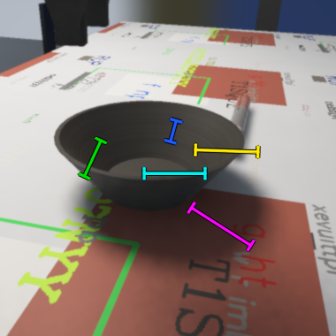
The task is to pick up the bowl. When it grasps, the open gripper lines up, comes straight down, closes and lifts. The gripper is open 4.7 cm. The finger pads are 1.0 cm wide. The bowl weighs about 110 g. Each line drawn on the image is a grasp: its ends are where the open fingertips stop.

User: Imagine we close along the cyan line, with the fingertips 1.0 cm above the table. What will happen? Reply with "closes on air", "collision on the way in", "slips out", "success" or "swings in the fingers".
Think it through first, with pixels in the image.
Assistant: Open fingertips: [144, 173] and [205, 173]
Way in: a finger hits the bowl at [219, 155].
Answer: collision on the way in
